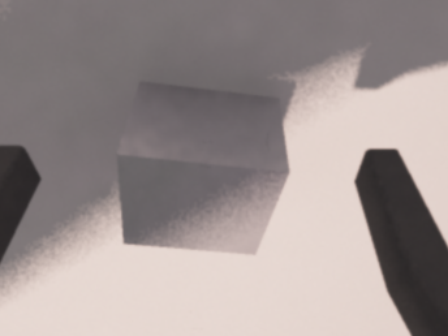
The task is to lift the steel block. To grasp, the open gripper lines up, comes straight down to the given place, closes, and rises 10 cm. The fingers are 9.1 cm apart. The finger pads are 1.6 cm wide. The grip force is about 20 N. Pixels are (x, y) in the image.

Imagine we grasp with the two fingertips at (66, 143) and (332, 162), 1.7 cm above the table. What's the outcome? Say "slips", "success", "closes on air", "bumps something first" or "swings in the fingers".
success
